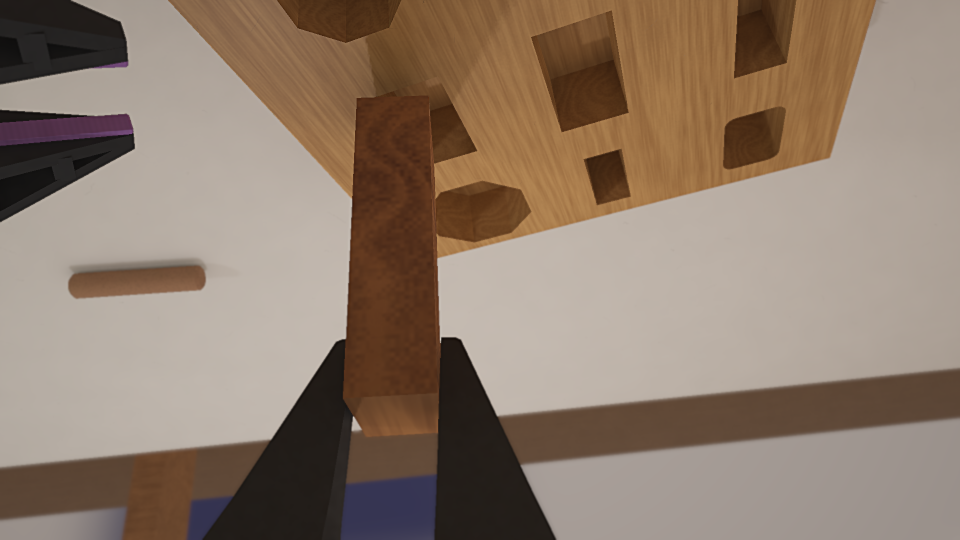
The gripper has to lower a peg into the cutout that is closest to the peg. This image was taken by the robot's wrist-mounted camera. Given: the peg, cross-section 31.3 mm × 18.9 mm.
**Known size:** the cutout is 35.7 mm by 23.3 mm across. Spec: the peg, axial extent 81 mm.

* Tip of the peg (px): (398, 136)
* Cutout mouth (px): (424, 127)
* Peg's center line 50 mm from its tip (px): (398, 292)
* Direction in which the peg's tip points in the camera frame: [-0.06, -0.87, 0.48]
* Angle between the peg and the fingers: 13 degrees
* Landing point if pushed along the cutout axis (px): (397, 103)
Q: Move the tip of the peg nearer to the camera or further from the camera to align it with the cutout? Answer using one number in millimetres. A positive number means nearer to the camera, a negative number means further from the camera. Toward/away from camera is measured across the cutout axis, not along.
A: -11
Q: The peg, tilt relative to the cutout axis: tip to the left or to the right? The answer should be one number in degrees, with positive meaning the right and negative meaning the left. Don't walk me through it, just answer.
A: 2
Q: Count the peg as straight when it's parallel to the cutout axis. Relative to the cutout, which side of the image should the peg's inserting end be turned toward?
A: Left
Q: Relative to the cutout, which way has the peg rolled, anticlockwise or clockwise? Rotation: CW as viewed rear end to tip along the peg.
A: Clockwise
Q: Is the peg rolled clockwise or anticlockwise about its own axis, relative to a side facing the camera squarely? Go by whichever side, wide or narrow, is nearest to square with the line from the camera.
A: Anticlockwise
